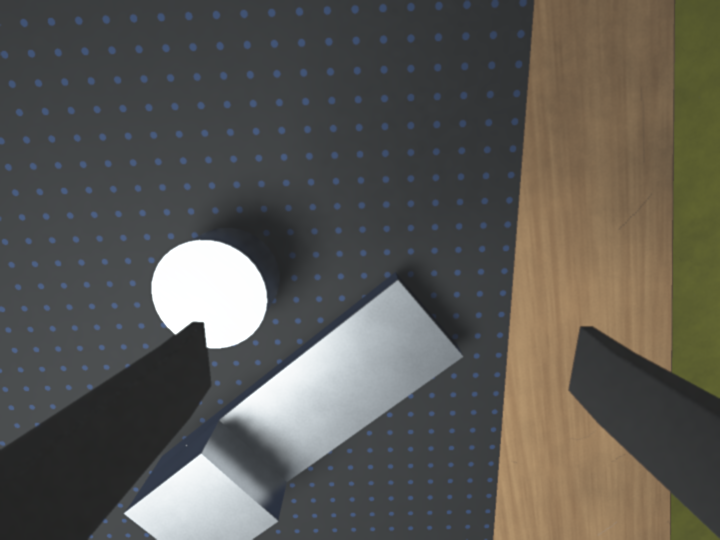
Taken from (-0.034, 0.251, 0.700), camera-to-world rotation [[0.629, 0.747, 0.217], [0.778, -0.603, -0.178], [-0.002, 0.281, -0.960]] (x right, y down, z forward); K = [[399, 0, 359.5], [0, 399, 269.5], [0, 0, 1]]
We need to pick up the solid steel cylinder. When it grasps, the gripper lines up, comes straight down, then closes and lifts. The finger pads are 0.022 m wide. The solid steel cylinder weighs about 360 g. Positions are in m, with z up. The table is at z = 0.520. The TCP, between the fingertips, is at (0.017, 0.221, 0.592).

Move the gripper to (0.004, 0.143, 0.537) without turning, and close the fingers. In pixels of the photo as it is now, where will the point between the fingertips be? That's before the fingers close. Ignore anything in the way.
(230, 373)

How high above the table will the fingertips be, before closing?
0.017 m

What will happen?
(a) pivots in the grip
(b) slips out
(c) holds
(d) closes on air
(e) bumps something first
d

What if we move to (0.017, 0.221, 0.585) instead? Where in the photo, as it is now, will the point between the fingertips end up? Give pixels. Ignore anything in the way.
(389, 347)

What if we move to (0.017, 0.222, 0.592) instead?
(392, 356)

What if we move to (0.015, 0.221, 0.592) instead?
(386, 351)

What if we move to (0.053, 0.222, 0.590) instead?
(459, 431)

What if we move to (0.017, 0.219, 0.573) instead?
(381, 334)

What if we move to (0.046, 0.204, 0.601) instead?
(405, 469)

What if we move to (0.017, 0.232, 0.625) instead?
(441, 402)

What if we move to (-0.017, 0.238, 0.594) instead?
(361, 237)
